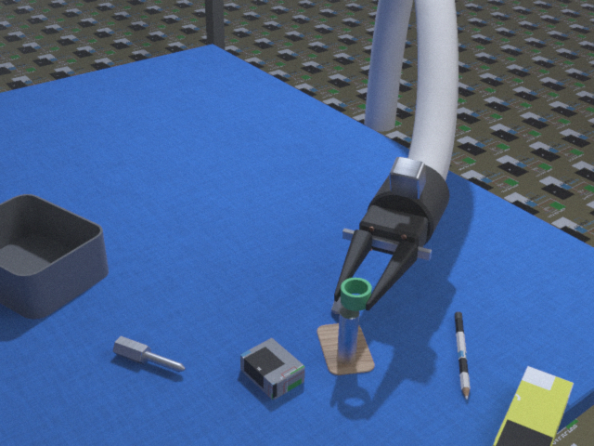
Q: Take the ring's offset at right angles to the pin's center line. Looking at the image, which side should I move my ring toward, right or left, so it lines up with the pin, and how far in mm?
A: Left, 4.7 mm
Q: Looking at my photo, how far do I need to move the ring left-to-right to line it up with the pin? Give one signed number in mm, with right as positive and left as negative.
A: -4.7 mm
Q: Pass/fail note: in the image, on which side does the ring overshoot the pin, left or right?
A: Right
